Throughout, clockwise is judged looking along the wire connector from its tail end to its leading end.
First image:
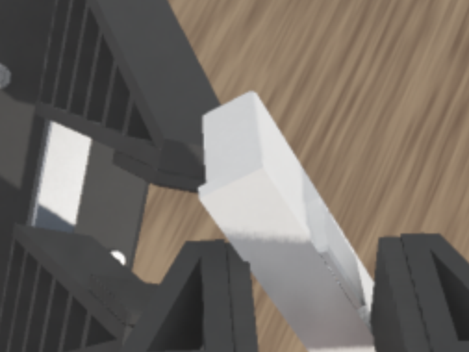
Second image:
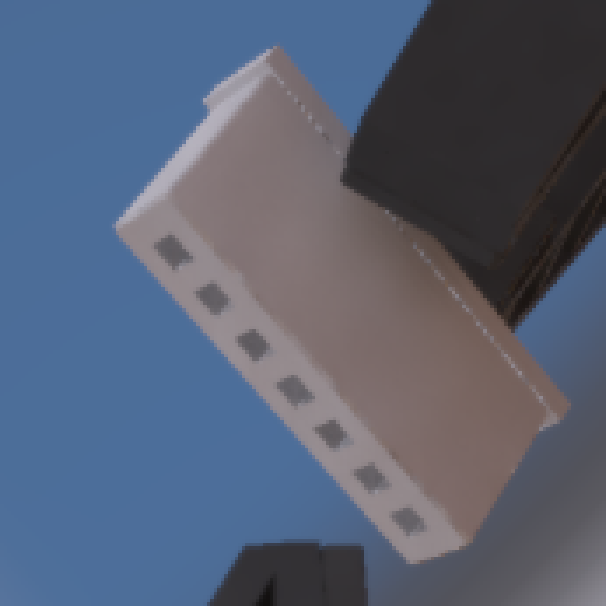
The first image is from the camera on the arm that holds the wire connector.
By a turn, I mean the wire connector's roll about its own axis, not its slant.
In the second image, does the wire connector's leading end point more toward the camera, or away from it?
Toward
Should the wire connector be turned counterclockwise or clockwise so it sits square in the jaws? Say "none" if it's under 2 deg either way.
Clockwise
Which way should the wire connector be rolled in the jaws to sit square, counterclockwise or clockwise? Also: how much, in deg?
Clockwise, 29.1 deg
